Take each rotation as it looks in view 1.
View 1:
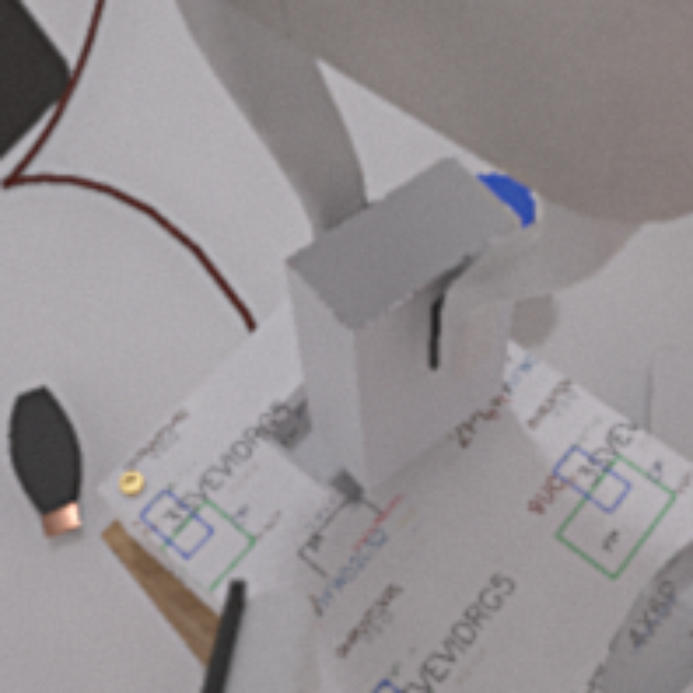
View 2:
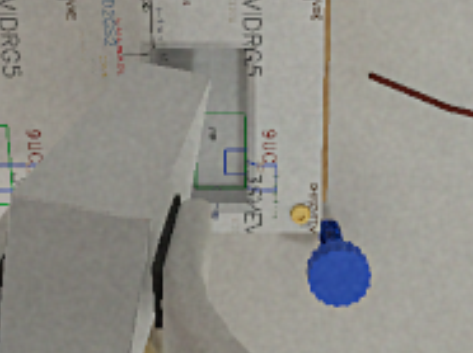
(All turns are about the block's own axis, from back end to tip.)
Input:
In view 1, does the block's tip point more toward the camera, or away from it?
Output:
Away
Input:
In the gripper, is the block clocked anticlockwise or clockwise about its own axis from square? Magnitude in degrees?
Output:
11° clockwise
